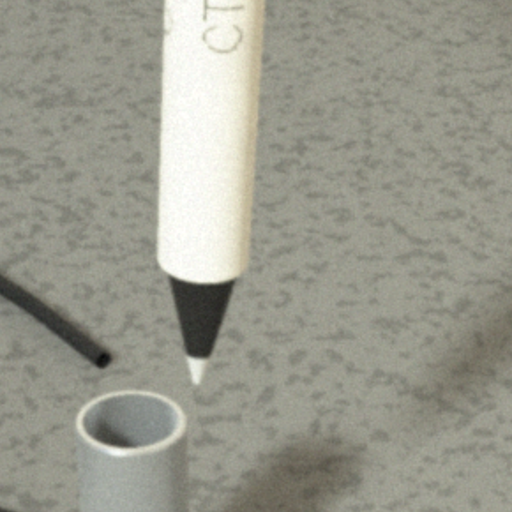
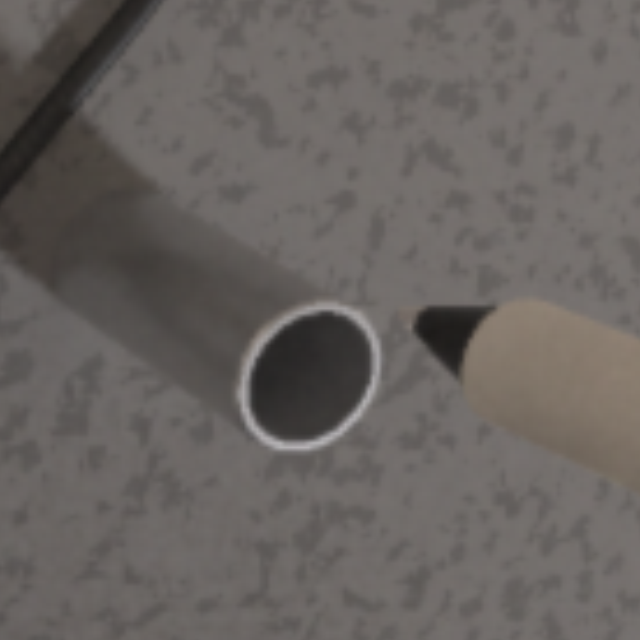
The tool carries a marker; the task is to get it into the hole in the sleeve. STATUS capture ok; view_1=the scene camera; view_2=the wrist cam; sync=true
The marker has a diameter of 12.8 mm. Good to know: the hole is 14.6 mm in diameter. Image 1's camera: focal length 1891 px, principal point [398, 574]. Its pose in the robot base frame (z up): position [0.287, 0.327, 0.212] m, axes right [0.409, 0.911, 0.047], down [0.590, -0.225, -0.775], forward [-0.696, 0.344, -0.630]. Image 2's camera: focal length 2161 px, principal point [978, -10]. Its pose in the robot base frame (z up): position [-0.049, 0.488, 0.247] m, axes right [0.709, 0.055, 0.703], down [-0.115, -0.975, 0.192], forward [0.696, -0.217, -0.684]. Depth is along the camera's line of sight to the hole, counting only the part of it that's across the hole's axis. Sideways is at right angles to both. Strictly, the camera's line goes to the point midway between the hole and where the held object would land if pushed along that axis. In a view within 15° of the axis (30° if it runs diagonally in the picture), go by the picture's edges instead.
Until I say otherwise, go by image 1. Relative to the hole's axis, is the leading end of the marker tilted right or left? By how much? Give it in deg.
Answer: 3° left
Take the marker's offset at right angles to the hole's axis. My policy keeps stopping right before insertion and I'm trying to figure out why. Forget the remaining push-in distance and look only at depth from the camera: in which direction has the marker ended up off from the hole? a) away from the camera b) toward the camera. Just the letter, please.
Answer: b
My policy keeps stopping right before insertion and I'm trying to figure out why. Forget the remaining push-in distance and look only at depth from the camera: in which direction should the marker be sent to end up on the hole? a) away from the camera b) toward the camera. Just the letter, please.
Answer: a
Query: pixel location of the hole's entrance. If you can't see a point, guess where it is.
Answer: [130, 420]
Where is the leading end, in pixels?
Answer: [197, 382]
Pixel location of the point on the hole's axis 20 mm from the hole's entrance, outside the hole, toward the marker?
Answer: [125, 306]
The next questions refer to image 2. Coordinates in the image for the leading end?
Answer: [402, 311]
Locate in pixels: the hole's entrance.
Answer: [311, 377]
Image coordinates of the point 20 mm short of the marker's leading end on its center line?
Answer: [512, 359]
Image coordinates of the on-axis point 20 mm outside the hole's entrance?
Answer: [409, 440]
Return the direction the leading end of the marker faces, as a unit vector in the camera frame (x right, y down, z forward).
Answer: [-0.72, -0.14, 0.68]
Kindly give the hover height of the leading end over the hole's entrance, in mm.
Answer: 9
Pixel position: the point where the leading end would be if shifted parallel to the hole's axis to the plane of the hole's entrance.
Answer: [360, 288]
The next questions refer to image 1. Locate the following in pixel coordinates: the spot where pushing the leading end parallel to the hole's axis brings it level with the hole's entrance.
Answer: [198, 429]
